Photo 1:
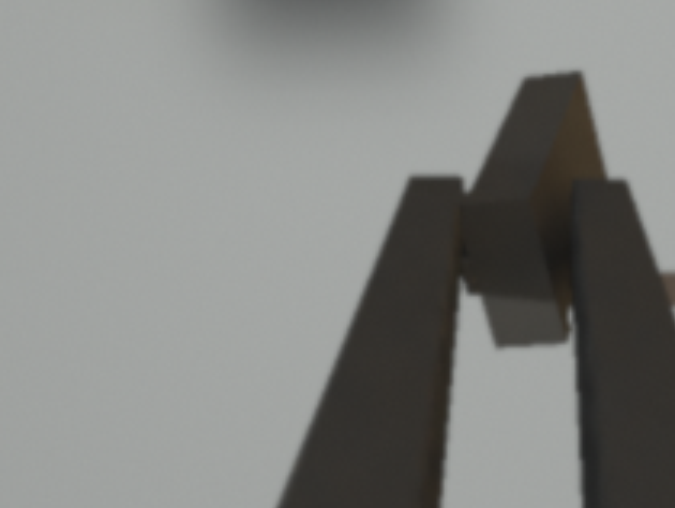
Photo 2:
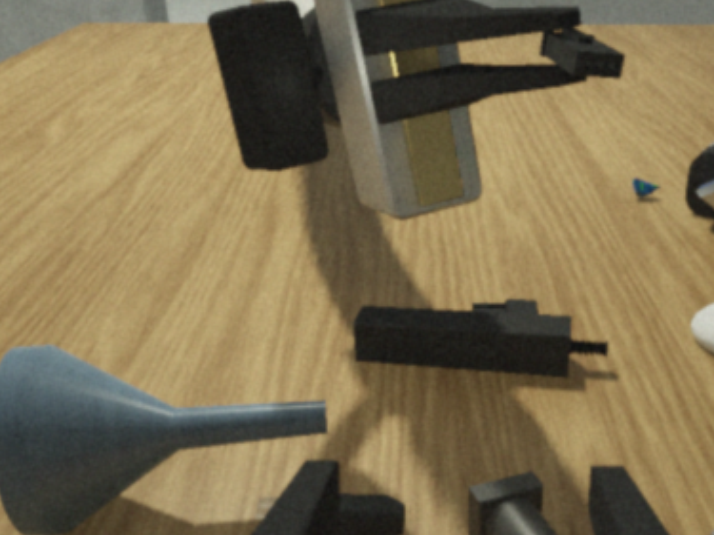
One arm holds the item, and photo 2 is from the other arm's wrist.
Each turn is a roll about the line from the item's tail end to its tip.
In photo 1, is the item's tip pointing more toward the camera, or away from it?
Away

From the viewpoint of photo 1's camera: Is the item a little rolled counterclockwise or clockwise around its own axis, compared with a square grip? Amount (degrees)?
Counterclockwise, 15 deg
